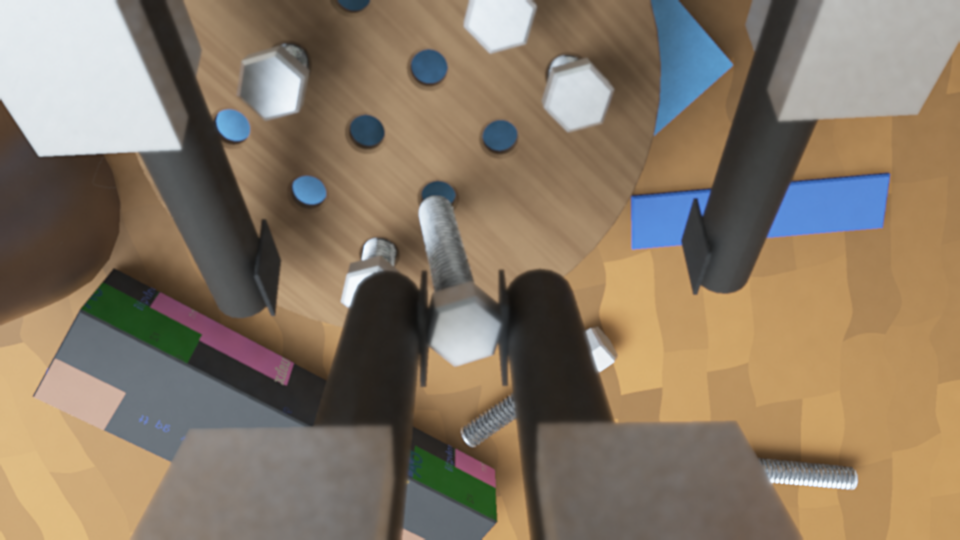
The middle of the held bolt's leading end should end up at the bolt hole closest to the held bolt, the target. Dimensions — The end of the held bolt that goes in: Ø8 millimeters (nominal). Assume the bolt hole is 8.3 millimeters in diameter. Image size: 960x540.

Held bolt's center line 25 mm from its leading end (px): (447, 256)
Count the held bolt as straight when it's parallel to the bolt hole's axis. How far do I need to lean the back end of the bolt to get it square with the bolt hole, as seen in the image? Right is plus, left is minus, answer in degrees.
-7°
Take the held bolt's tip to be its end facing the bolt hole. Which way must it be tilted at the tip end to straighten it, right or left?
right
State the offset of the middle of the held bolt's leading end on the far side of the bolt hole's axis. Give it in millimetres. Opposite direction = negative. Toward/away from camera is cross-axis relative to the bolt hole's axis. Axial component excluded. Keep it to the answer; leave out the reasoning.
+0.8
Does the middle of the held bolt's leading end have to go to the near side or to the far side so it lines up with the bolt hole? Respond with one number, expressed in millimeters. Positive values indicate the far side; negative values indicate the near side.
-0.8
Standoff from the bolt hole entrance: 6.0 mm
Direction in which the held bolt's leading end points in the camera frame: [-0.14, -0.44, 0.89]
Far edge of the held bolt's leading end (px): (435, 226)
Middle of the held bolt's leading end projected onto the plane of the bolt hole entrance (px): (436, 201)
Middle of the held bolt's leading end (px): (435, 210)
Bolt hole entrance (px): (438, 198)
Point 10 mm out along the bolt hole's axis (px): (437, 214)
